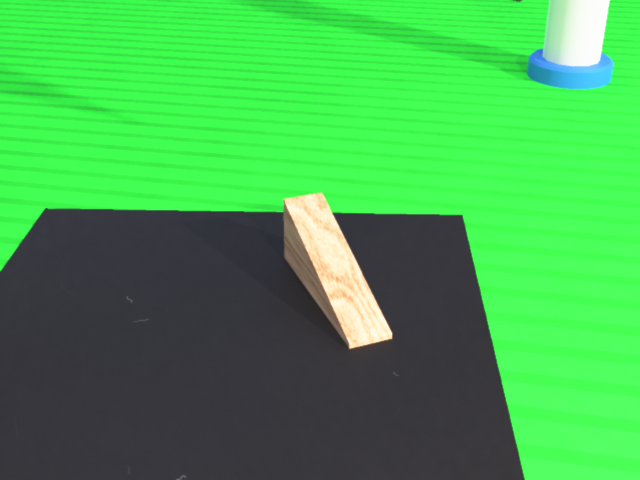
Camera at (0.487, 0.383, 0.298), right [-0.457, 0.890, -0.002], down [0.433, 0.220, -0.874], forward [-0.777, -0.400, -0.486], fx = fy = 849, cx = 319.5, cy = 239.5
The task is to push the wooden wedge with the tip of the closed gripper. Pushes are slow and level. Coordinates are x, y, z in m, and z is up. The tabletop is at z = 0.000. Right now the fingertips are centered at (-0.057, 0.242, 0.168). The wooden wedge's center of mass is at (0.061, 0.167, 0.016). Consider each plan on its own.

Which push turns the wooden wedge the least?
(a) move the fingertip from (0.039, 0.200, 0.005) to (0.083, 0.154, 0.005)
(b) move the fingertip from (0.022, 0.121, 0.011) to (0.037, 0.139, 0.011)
(b)

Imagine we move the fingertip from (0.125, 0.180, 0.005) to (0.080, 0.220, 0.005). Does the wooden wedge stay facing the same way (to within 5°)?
No

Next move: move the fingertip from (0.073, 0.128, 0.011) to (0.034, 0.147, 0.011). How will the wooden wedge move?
It slides, and turns clockwise by about 30° (seen from above).

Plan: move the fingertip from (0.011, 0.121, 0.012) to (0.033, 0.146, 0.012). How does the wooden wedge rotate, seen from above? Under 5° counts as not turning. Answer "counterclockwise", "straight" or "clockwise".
straight

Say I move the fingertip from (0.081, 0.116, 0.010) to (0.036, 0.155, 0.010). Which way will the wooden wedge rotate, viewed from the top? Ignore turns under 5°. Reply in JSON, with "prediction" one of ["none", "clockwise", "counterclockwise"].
{"prediction": "clockwise"}

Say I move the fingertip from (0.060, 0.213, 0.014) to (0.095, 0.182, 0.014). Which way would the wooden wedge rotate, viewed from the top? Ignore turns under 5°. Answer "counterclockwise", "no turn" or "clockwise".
clockwise

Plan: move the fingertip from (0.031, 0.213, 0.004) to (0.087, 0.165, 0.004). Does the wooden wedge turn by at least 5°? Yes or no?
Yes

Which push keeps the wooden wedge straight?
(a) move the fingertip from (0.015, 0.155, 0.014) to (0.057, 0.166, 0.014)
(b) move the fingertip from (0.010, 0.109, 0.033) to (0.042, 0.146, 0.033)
(b)
